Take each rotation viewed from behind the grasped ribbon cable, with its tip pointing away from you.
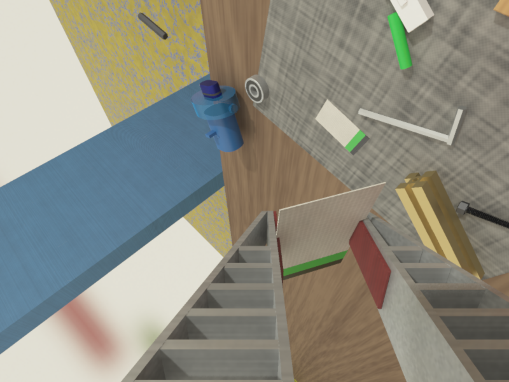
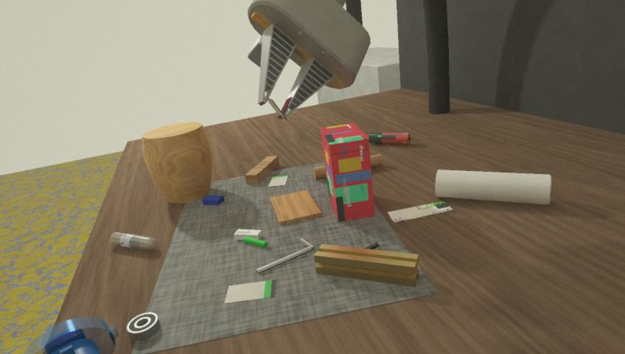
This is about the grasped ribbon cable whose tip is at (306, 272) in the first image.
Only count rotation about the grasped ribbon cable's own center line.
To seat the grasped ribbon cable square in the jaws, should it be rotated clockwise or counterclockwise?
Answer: Clockwise
